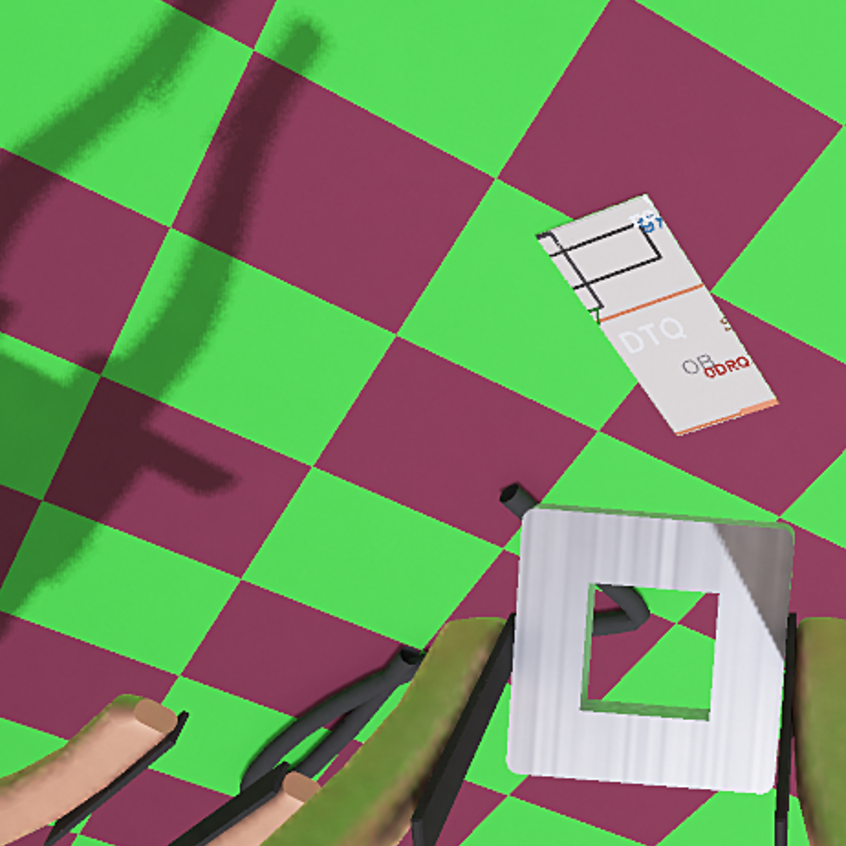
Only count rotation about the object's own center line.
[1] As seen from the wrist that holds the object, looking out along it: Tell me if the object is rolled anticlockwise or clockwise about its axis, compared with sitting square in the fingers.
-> clockwise
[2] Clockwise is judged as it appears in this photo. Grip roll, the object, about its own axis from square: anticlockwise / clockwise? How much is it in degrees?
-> clockwise, 5°
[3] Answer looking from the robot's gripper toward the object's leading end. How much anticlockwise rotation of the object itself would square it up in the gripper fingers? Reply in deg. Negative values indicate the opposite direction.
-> 5
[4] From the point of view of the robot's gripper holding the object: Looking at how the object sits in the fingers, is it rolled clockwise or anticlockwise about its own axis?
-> clockwise
